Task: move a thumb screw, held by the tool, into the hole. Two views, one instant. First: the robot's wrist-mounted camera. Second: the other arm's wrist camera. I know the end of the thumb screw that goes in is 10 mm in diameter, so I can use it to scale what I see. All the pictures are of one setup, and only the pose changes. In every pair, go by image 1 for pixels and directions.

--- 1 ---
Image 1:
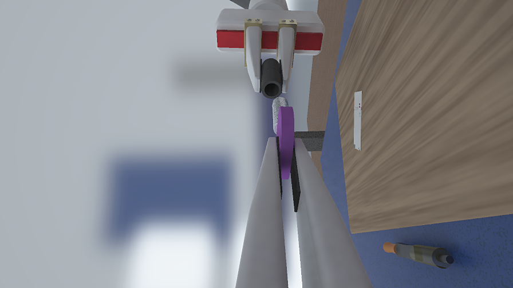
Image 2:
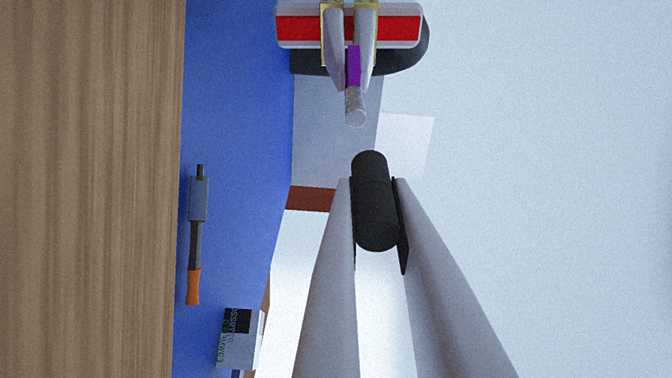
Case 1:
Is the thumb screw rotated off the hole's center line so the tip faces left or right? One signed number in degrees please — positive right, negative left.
0
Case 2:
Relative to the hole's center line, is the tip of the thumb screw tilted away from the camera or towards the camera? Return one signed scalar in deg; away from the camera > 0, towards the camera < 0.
0
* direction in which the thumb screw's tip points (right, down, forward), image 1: [0.02, -0.62, 0.79]

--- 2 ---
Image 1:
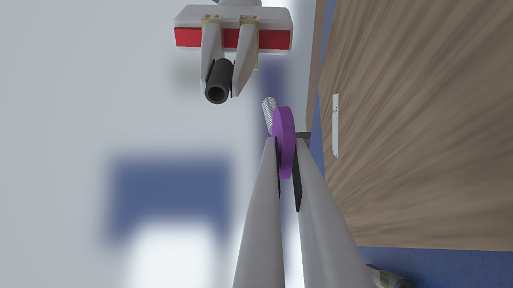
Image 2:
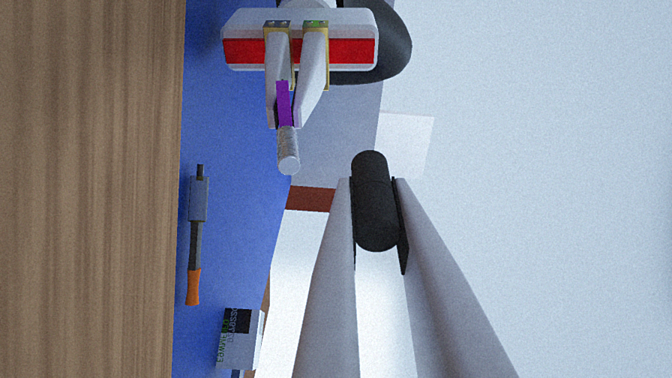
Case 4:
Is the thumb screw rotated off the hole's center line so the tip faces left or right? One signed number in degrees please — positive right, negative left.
-8
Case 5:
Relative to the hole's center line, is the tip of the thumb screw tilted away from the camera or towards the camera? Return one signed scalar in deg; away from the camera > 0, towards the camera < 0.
1
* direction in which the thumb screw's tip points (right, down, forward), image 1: [-0.12, -0.61, 0.78]

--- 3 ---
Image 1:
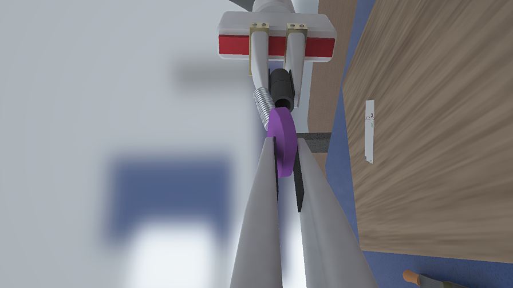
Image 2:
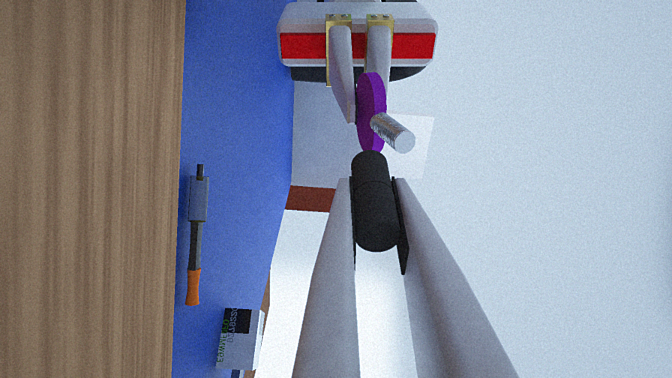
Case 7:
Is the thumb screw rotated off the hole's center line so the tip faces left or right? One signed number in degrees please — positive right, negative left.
-14
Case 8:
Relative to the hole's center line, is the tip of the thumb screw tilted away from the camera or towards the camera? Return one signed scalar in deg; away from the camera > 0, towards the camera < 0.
-12
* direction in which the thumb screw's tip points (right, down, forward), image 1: [-0.23, -0.73, 0.64]

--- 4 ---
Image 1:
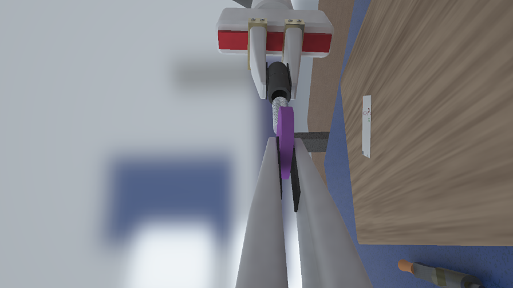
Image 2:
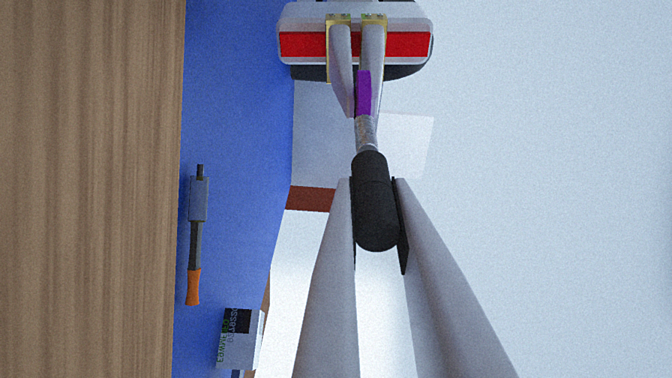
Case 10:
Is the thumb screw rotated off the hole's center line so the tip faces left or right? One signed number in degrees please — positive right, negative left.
0
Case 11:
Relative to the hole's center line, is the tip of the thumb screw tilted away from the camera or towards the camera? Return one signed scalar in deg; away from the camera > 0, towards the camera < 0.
0
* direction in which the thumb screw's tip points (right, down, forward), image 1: [0.02, -0.62, 0.79]

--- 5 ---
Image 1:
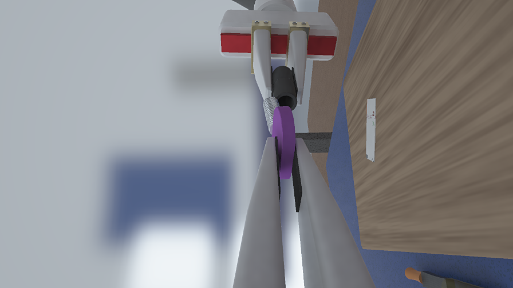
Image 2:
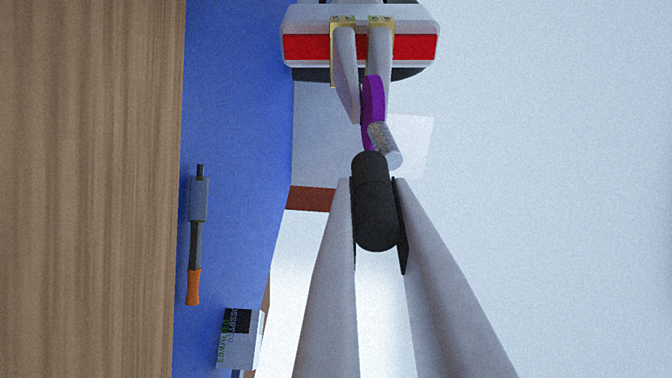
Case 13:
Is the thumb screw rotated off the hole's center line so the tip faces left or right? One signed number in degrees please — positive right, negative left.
-7
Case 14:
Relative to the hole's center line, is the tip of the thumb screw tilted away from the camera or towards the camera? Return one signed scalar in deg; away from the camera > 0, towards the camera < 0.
-1
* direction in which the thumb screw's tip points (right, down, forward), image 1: [-0.10, -0.61, 0.78]

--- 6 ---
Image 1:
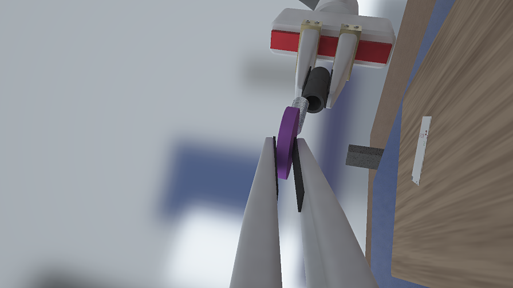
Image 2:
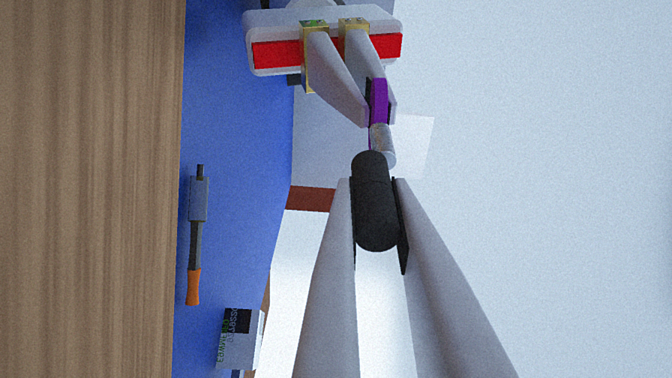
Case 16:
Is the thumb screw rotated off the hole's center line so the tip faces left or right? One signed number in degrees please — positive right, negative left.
0
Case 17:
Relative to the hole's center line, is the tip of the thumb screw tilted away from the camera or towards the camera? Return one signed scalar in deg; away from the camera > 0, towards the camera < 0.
-2
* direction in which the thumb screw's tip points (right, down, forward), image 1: [0.29, -0.61, 0.74]
